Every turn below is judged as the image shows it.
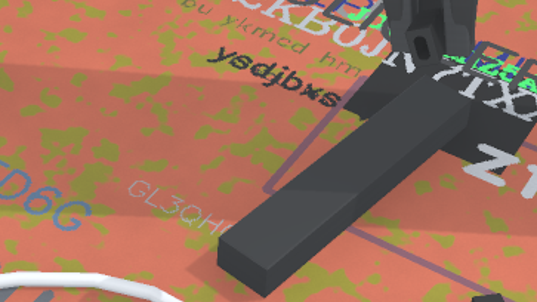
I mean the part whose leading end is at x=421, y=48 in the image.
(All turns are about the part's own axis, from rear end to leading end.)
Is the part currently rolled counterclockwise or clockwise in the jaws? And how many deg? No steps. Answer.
Counterclockwise, 13.3 degrees
